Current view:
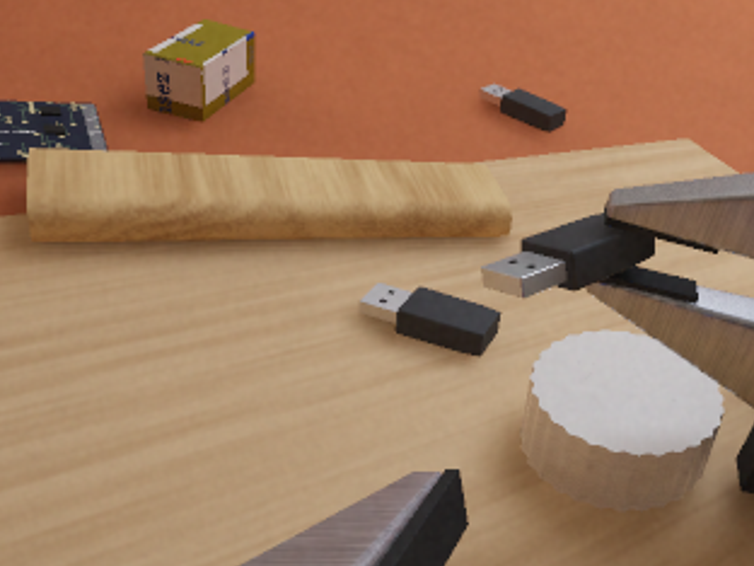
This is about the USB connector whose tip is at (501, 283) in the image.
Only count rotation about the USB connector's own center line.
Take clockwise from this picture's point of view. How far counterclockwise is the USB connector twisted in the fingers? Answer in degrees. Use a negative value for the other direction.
24
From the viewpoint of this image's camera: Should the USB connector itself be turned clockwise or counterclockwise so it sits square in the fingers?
clockwise
